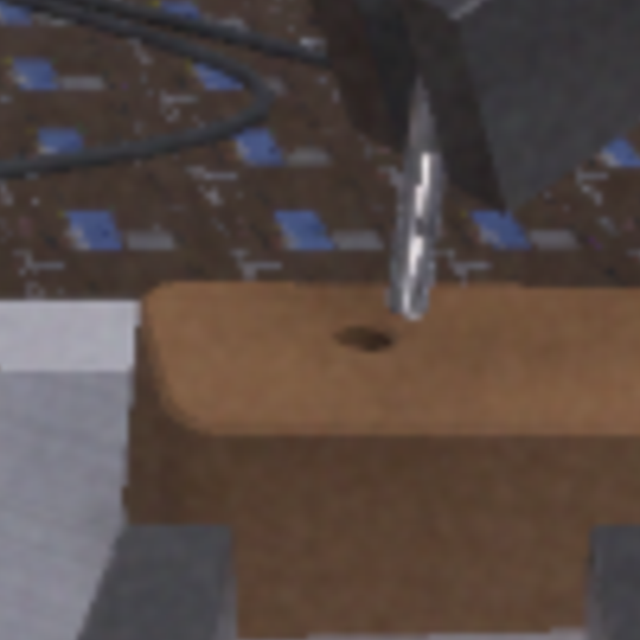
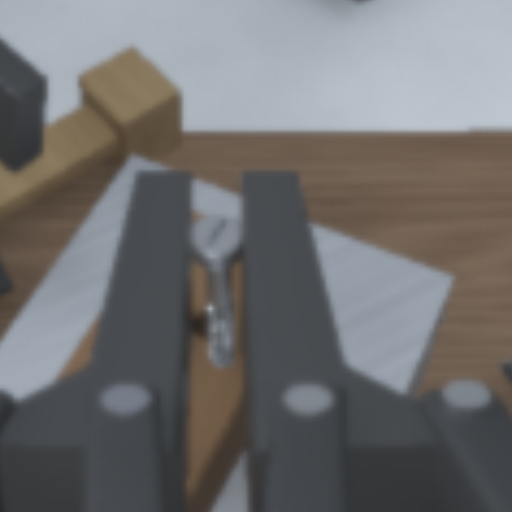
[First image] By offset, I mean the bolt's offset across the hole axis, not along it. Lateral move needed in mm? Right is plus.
-3.6 mm

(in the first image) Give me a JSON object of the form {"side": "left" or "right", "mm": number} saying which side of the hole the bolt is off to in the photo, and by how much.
{"side": "right", "mm": 3.6}

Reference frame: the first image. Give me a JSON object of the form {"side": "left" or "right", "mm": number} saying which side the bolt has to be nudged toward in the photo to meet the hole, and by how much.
{"side": "left", "mm": 3.6}

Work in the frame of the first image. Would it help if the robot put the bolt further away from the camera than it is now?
No

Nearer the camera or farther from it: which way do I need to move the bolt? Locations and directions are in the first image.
Nearer the camera.
